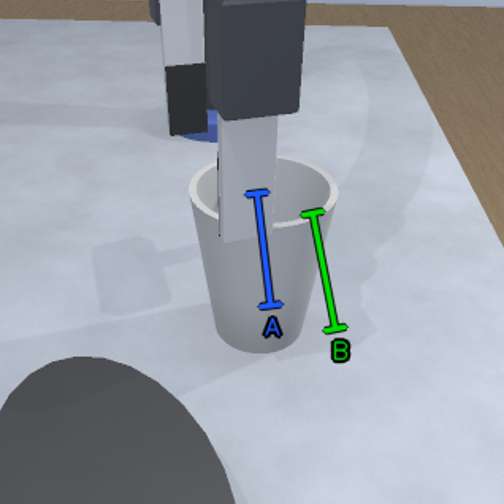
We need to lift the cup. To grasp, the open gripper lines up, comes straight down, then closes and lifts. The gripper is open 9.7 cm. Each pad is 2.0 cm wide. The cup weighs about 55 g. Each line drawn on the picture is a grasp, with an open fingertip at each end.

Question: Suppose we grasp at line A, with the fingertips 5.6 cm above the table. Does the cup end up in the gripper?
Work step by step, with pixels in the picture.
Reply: Open fingertips: (257, 193) and (270, 305)
Way in: clear.
The fingers overlap it by 3.0 cm from their tips.
Width at the pads: 6.8 cm
Once gripped, the pads press on it head-on.
Weight: about 55 g
Center of mass: (260, 263), 0.2 cm horizontally from the middle of where it's gripped
The pads can hold that.
Answer: Yes.
